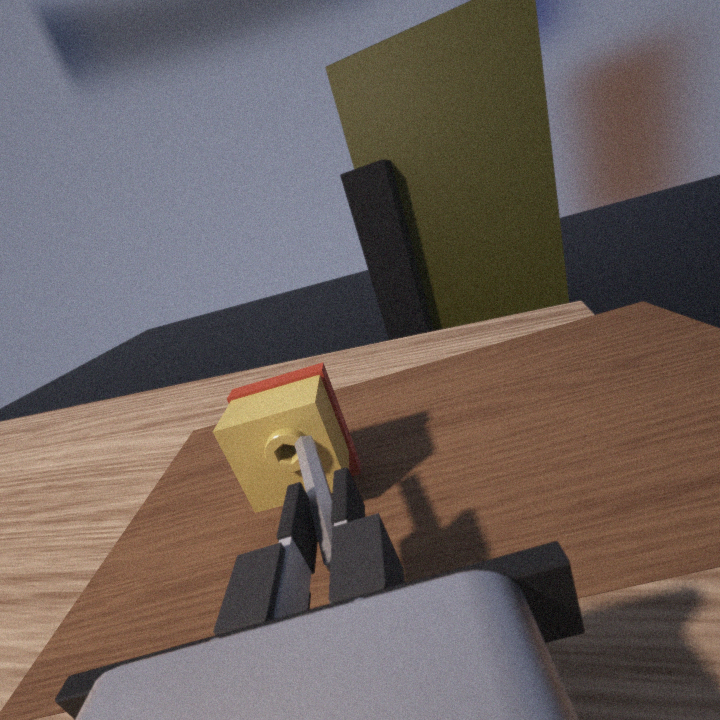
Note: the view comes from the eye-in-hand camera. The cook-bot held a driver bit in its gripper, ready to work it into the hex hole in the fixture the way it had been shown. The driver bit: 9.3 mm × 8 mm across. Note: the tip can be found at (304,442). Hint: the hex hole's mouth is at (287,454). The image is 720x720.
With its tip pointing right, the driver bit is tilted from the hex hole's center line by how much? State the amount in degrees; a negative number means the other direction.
-16.0
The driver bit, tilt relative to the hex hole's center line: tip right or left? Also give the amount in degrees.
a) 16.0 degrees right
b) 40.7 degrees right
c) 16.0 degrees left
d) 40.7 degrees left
c
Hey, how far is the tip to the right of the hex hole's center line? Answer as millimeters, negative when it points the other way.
6.5
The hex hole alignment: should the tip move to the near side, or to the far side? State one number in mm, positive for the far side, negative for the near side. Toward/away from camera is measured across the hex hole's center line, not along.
9.5
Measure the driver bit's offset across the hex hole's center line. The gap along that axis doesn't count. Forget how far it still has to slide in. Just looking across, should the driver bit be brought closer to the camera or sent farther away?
farther away
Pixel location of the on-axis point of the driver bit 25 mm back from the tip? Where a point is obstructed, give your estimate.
(315,481)
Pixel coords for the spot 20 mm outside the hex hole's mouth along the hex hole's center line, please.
(279,483)
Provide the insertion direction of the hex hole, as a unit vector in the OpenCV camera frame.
[-0.02, -0.37, 0.93]
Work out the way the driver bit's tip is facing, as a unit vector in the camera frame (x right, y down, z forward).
[-0.29, -0.43, 0.86]
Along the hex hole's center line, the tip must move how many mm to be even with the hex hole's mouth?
2.5 mm
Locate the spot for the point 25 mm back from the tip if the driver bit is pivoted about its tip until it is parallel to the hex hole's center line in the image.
(297,479)
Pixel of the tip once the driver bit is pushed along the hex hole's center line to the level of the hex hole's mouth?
(305,439)
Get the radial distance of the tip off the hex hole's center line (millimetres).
11.6 mm
